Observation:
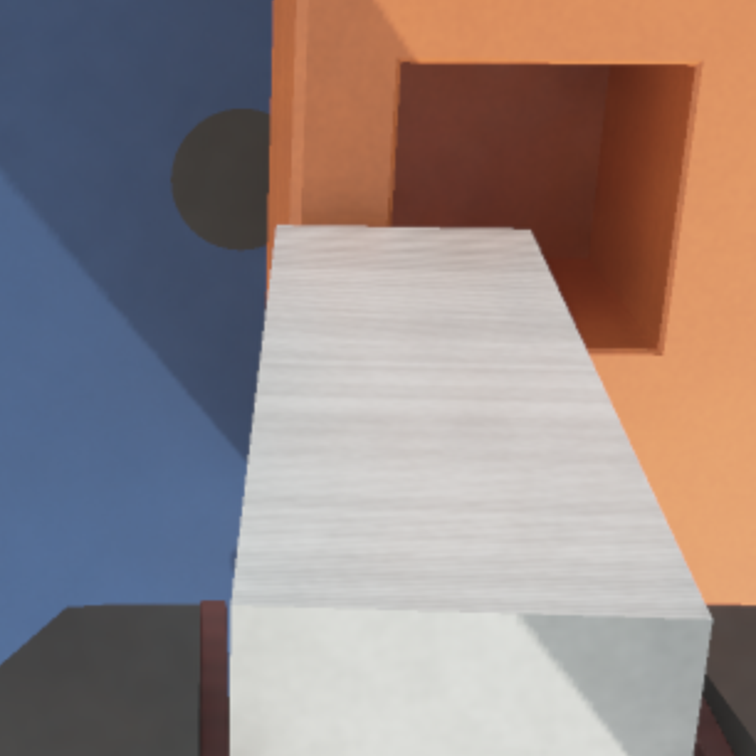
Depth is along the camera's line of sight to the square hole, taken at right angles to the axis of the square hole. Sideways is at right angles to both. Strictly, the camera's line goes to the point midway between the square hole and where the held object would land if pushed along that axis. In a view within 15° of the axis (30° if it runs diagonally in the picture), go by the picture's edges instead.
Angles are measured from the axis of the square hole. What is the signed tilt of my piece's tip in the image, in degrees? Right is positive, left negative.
3°

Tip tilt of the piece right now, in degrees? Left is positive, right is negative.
-3°

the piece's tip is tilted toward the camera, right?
no

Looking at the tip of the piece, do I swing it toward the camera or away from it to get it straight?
Toward

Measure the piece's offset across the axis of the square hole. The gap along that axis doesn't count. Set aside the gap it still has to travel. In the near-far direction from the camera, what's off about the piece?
It's too far from the camera.

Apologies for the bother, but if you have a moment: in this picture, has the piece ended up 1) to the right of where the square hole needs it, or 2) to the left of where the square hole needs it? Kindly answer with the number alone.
2

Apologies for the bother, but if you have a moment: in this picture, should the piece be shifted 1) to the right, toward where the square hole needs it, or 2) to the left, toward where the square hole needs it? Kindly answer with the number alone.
1

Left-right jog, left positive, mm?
-15.7 mm
